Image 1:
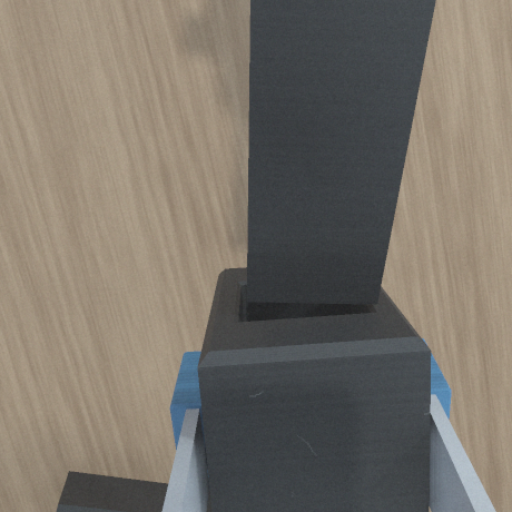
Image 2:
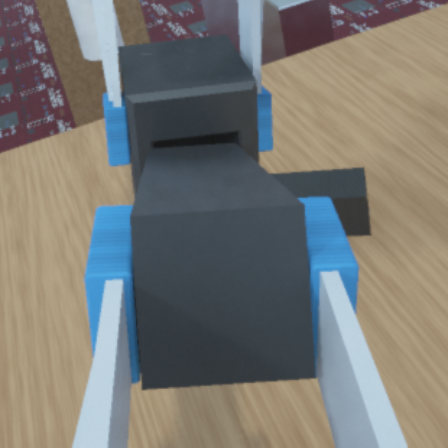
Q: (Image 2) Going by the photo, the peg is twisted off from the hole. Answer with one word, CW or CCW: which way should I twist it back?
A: CCW

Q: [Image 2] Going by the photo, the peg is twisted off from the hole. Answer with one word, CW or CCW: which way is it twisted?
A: CW

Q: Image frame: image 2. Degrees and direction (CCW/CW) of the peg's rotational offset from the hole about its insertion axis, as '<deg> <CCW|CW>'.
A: 2 CW

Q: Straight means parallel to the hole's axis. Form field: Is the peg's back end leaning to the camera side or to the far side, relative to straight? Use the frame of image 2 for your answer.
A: The back end leans 22° to the camera side.

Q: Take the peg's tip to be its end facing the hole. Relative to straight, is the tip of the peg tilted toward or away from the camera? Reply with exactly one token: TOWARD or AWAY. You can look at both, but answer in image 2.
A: AWAY

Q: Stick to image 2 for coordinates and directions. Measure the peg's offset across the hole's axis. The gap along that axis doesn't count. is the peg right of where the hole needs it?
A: no
